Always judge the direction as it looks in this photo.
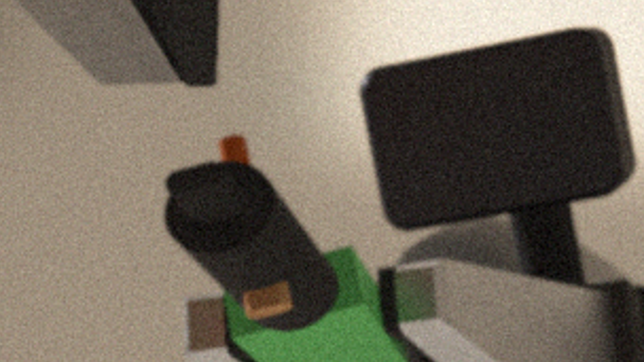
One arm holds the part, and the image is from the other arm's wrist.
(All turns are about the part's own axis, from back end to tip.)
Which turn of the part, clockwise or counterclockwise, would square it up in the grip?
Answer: clockwise
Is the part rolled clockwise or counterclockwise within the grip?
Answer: counterclockwise
